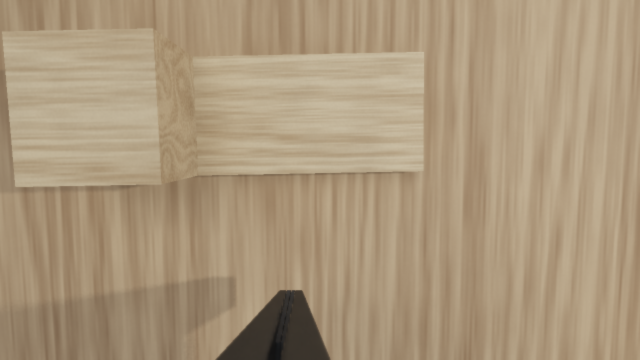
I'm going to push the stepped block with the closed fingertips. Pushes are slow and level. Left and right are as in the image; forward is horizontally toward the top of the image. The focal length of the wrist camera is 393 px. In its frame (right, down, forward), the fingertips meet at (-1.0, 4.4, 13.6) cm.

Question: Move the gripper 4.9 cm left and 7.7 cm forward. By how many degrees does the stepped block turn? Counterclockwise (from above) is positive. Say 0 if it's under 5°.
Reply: 0

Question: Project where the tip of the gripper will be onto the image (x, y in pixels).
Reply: (141, 79)

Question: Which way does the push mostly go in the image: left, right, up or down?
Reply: up

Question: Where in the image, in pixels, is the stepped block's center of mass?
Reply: (184, 115)

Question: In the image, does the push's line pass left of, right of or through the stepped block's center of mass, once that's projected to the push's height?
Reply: Through it

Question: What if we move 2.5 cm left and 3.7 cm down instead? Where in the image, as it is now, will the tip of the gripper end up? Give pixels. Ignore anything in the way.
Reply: (240, 272)

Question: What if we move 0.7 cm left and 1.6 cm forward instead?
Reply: (271, 260)

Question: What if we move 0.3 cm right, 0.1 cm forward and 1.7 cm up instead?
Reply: (298, 325)

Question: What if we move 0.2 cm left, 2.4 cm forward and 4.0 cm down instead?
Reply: (293, 218)

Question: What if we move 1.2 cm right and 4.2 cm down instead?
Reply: (323, 269)

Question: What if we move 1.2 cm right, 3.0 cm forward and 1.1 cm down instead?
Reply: (326, 216)
